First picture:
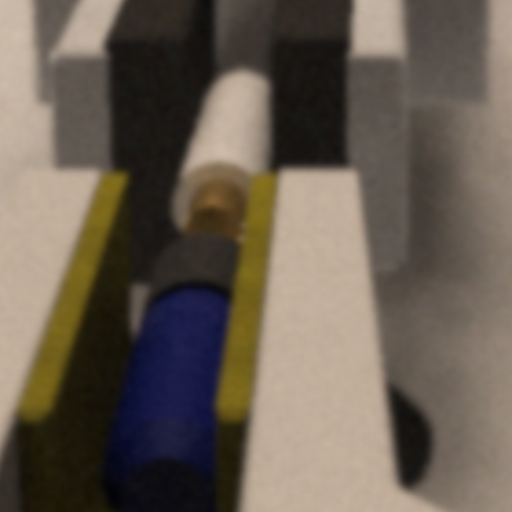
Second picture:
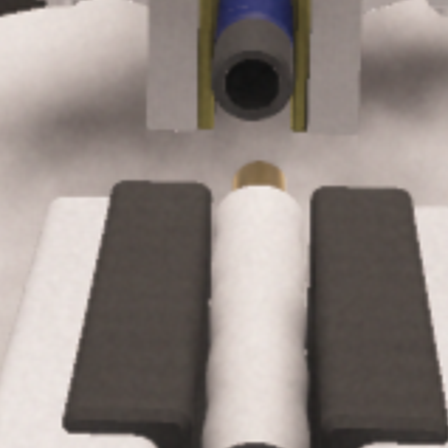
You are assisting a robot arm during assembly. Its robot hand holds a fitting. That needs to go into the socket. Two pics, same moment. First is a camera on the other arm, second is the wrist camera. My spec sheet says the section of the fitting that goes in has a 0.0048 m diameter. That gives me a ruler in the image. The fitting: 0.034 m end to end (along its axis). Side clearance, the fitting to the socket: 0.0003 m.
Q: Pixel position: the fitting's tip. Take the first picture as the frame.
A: (212, 232)

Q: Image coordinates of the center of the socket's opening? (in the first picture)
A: (207, 282)

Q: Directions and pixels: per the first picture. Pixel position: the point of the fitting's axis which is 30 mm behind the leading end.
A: (239, 118)

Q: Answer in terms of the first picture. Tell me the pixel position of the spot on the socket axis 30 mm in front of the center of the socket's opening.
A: (239, 112)

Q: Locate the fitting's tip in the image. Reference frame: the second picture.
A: (259, 182)

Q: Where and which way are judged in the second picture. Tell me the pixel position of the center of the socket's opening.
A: (252, 84)

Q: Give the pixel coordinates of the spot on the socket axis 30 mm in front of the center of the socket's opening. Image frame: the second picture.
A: (245, 251)

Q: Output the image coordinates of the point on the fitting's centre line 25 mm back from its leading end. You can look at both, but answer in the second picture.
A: (256, 385)

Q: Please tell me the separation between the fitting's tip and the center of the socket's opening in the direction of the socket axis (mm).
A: 13.4 mm

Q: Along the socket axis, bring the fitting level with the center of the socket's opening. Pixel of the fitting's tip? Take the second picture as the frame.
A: (261, 114)

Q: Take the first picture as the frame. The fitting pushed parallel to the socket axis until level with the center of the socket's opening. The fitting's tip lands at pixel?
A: (195, 321)

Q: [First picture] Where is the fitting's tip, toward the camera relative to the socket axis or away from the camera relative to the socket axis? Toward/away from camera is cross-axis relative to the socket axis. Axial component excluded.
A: away

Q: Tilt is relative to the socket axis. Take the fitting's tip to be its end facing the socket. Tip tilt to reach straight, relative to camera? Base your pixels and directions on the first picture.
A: 6° away from the camera.

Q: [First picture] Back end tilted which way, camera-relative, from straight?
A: Away from the camera.

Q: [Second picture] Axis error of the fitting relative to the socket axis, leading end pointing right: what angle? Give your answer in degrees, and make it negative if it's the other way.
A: 0
